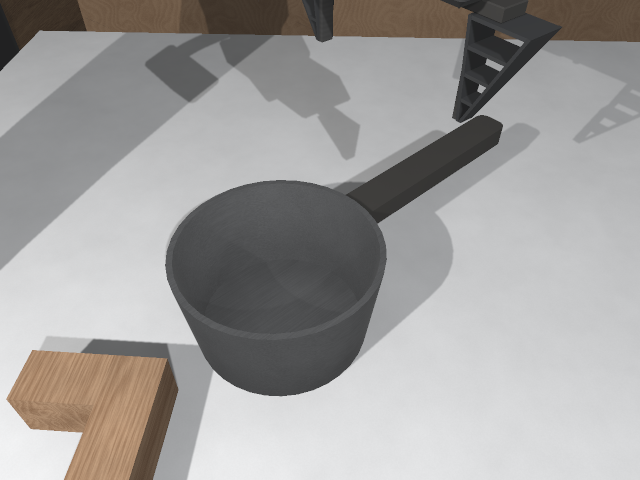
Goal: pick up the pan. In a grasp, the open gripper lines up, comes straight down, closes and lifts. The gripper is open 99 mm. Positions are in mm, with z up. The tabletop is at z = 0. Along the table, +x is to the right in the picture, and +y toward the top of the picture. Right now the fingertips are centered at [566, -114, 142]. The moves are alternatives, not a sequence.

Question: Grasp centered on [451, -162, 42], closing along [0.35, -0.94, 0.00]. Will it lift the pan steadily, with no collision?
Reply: No.

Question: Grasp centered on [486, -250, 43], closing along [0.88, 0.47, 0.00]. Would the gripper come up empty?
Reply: Yes.

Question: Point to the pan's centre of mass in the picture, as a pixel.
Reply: [294, 283]

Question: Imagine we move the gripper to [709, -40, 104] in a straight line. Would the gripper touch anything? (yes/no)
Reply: no

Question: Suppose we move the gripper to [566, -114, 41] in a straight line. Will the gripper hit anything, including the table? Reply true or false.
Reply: false
